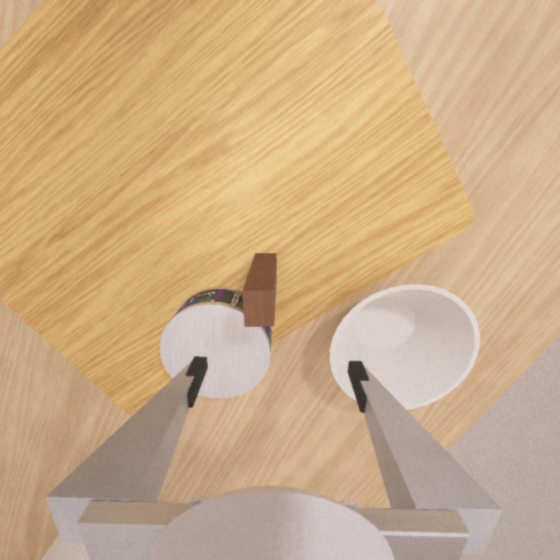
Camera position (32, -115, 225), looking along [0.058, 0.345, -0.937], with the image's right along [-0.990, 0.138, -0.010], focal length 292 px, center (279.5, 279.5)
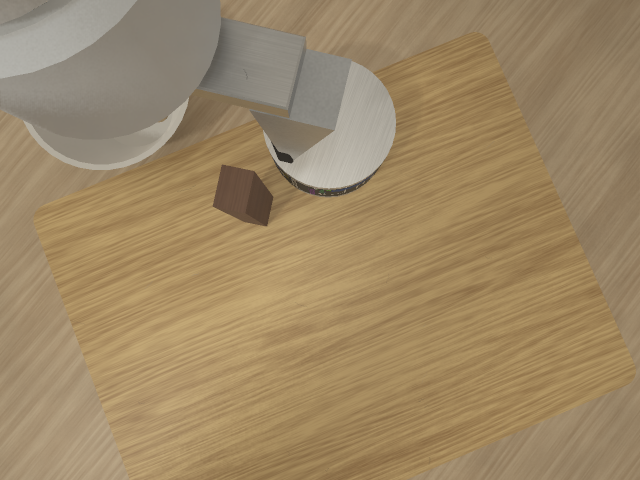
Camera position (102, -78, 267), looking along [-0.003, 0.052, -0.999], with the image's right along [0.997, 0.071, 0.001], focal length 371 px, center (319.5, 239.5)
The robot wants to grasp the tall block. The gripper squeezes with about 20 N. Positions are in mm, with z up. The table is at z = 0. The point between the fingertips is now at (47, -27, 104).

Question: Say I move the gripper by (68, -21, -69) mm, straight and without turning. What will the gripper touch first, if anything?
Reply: The tall block
